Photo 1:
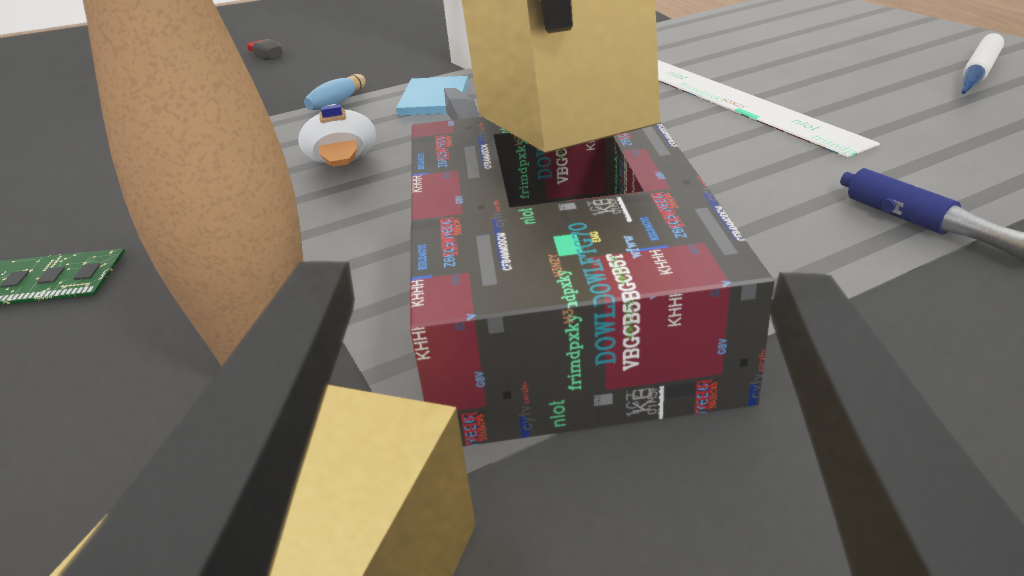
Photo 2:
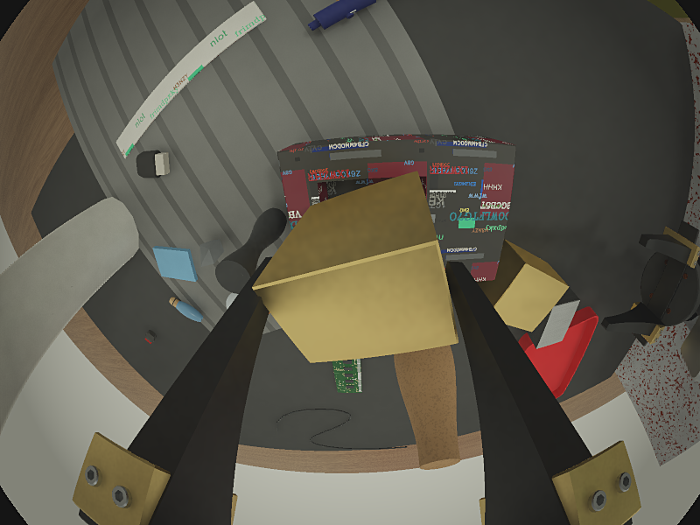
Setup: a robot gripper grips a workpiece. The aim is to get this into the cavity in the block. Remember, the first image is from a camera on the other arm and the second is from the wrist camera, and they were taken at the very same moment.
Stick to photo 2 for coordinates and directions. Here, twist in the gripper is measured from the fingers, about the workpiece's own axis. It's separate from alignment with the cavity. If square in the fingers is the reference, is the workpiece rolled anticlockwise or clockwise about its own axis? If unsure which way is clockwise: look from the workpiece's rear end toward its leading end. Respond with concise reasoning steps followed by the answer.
Across its leading end, its midline runs from (327, 236) to (427, 208)
Square in the fingers, that would run from (322, 219) to (428, 227)
So it's rolled about 23° anticlockwise
Answer: anticlockwise
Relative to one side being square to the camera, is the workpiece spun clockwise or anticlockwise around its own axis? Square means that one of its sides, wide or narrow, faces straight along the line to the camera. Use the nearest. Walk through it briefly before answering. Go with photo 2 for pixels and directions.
Across its leading end, its midline runs from (327, 236) to (427, 208)
Square to the camera, that would run from (322, 214) to (427, 232)
So it's rolled about 29° anticlockwise
Answer: anticlockwise
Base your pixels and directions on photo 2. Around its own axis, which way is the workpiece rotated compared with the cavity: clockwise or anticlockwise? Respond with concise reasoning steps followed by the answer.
Across its leading end, its midline runs from (327, 236) to (427, 208)
Matched to the cavity, that would run from (323, 223) to (429, 223)
So it's rolled about 17° anticlockwise
Answer: anticlockwise
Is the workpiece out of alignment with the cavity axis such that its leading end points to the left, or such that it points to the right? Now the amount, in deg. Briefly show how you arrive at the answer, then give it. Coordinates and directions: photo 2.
Leading end at (375, 222)
50 mm back along its center line: (363, 286)
If it were straight, that would be at (380, 281)
The difference has a component of 17.5 px to the left
At about 2.93 px/mm, that's 17.5 / 2.93 = 6.0 mm
Its rear end leans asin(6.0 / 50) = 7° that way, so its leading end points to the right
Answer: right, 7 degrees
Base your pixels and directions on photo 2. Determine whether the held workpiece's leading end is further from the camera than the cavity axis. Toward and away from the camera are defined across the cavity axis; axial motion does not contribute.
no
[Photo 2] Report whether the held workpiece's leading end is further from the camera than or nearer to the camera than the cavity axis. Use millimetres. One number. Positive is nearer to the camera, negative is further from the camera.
+1.3
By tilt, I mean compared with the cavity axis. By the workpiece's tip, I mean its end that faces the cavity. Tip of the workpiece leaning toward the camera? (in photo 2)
Yes
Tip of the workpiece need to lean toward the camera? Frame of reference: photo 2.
No
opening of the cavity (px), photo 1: (561, 160)
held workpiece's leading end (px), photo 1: (563, 120)
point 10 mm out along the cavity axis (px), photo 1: (560, 132)
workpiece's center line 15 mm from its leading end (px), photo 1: (559, 74)
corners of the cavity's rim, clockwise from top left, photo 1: (493, 134), (605, 121), (644, 191), (509, 207)
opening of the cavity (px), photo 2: (374, 215)
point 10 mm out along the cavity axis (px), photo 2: (374, 221)
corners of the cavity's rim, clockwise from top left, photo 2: (317, 182), (426, 176), (424, 245), (327, 250)
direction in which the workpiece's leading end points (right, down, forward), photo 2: [0.15, -0.57, 0.81]
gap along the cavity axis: 14.2 mm
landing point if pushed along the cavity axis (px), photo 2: (374, 212)
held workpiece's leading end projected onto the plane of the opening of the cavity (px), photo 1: (565, 159)
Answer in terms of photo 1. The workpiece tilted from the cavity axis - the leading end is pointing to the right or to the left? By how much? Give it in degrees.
right, 3 degrees
